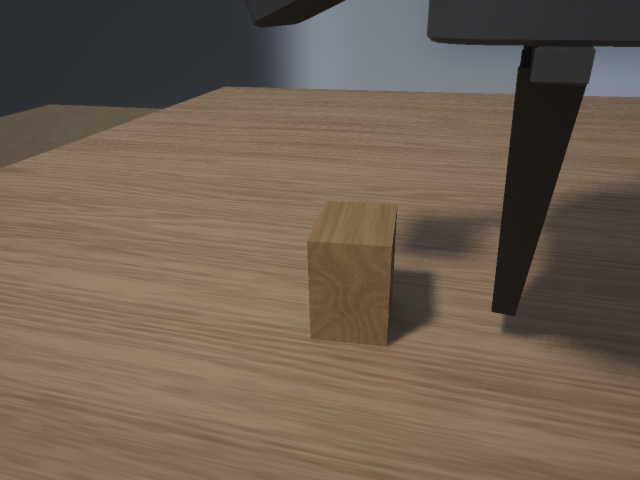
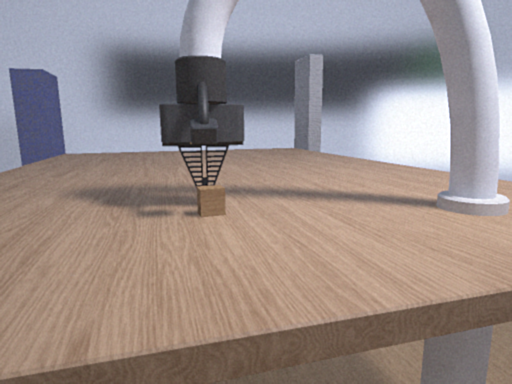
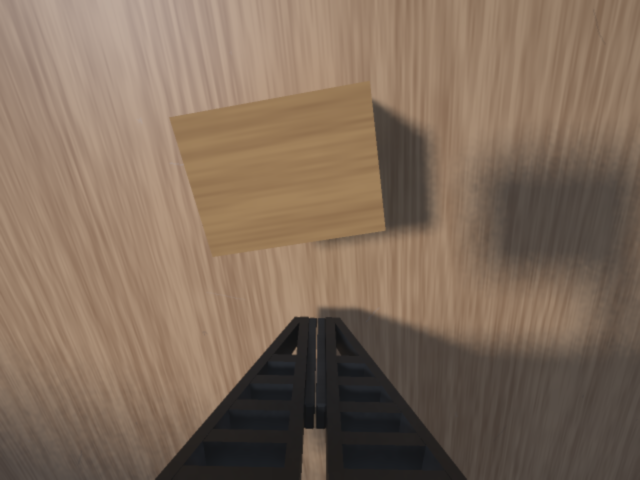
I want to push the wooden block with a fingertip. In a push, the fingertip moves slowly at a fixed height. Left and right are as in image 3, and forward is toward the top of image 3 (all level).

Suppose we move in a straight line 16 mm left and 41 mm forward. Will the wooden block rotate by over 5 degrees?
Yes
